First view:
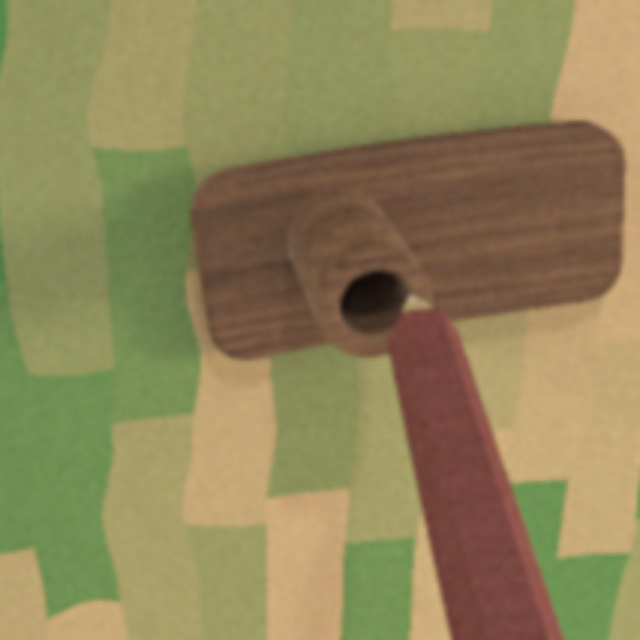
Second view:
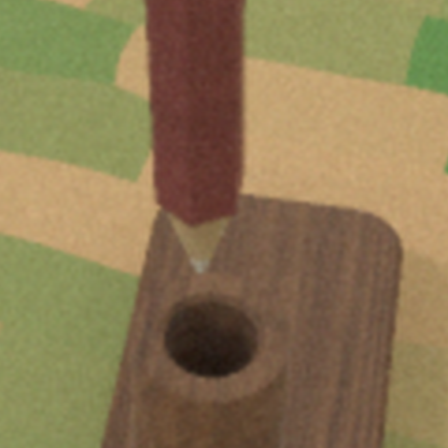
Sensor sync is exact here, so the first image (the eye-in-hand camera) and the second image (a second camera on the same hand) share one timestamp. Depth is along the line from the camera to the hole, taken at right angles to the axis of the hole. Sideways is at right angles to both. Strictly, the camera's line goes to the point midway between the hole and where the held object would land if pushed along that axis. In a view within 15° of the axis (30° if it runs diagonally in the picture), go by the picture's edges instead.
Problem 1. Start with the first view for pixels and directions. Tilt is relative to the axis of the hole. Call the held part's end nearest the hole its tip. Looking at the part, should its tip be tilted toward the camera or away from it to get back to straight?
toward
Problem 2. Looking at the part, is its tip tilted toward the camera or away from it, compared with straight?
away
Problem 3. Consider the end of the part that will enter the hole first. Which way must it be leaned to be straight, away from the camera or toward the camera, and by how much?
Toward the camera, 3°
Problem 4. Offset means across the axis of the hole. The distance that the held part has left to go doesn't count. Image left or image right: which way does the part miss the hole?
Image right
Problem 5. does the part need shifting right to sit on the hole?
no
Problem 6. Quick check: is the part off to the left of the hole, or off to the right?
It's off to the right.
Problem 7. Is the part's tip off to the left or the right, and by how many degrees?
The right, 6°
